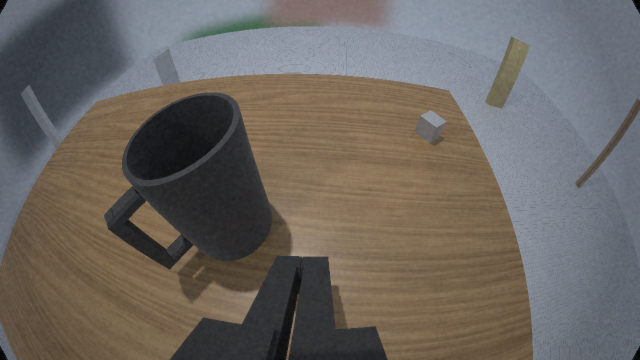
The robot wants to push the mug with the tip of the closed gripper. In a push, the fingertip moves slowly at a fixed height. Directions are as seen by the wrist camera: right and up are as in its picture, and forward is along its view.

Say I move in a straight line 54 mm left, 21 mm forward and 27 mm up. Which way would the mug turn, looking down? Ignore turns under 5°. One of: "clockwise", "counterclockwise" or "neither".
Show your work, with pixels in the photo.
The push goes from (302, 269) to (226, 215).
In the photo, it goes mostly left.
The center of mass is at (204, 196). Projected to the push's height, it's at (208, 202).
The push's line passes through the center of mass.
Pushing left, through the center of mass, slides it with almost no turn.
Answer: neither

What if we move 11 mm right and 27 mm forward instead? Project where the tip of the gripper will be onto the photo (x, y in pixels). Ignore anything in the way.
(321, 254)

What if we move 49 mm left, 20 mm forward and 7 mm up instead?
(234, 244)

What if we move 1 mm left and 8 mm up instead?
(300, 256)

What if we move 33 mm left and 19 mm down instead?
(250, 293)

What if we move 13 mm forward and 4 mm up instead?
(304, 255)

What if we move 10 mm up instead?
(302, 253)

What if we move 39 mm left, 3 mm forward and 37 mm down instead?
(245, 313)

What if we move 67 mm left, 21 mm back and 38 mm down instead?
(193, 325)
